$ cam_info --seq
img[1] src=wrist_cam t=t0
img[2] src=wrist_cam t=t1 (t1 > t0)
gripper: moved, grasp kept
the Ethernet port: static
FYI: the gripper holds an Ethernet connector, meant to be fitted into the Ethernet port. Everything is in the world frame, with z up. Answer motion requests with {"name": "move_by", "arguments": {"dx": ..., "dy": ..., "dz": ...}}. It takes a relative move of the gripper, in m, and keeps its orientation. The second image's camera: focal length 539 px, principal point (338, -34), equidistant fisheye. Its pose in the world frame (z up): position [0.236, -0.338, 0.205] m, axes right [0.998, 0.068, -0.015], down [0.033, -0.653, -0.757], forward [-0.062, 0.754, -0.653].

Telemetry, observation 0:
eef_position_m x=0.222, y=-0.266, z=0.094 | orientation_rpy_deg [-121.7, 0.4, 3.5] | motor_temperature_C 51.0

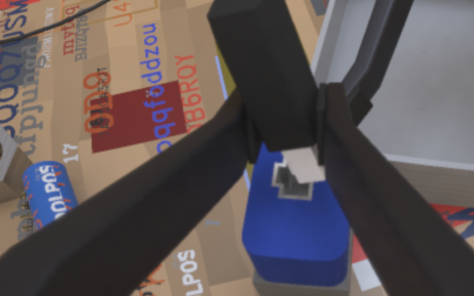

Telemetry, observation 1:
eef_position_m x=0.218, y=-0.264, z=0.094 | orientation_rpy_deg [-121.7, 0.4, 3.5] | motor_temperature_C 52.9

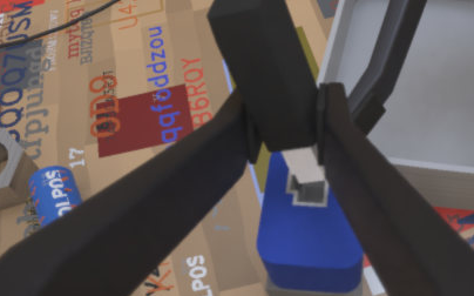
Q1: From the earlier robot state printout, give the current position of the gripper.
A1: x=0.218, y=-0.264, z=0.094

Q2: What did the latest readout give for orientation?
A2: [-121.7, 0.4, 3.5]

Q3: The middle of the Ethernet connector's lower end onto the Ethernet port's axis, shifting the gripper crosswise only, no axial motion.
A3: {"name": "move_by", "arguments": {"dx": -0.001, "dy": 0.000, "dz": 0.000}}
